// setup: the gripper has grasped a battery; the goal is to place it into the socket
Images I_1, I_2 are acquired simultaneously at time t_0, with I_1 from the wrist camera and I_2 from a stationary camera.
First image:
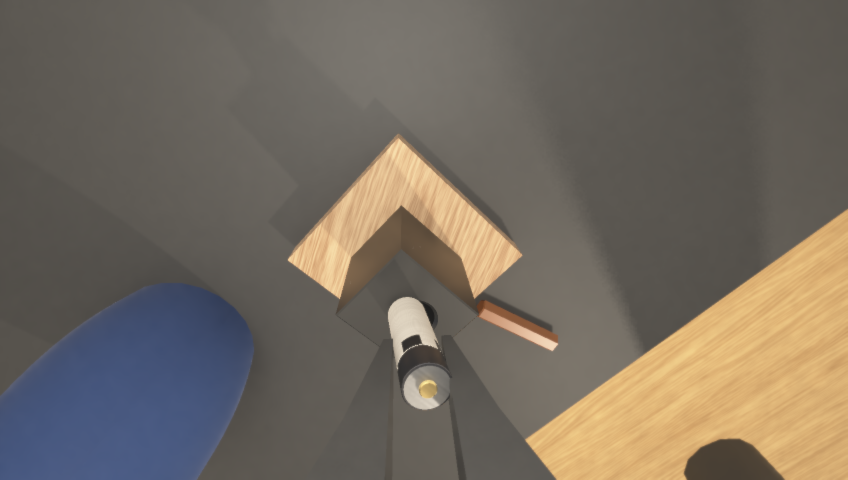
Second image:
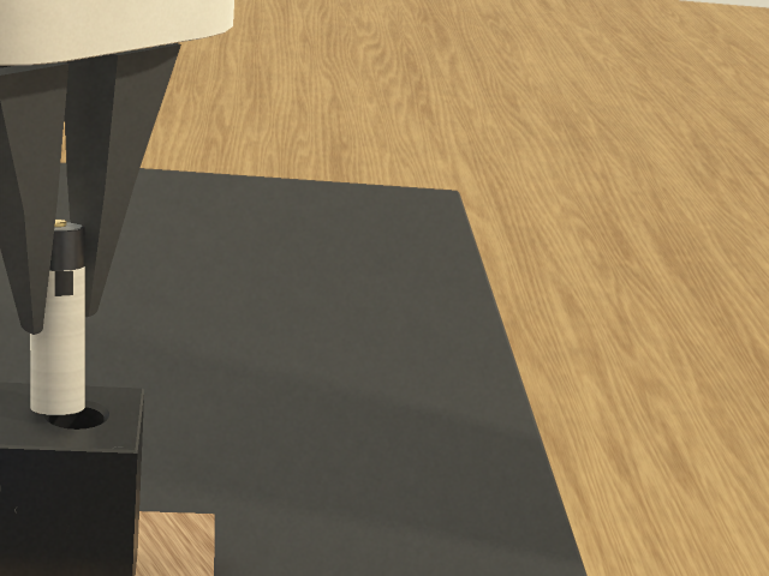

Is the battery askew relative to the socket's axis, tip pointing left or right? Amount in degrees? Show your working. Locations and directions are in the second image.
Tip at [57, 408]
50 mm back along its center line: [57, 225]
If it were straight, that would be at [61, 235]
The difference has a component of 4.2 px left
At about 3.92 px/mm, that's 4.2 / 3.92 = 1.1 mm
Its tail end leans asin(1.1 / 50) = 1° that way, so its tip points right
So: 1 degree right

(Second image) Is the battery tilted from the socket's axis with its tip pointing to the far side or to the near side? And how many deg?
11 degrees to the near side

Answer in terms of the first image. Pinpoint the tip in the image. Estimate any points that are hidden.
[406, 314]

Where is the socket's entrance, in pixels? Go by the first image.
[415, 319]

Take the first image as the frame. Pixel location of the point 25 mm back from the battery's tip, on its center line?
[415, 344]

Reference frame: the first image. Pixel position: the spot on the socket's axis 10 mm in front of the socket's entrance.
[416, 334]

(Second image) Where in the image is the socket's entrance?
[76, 414]

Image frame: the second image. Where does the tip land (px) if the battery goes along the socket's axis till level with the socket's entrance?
[57, 413]

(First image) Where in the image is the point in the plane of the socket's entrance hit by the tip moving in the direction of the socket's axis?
[406, 312]

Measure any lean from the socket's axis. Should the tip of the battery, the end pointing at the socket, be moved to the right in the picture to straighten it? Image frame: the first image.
Yes

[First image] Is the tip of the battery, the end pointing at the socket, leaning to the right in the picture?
No
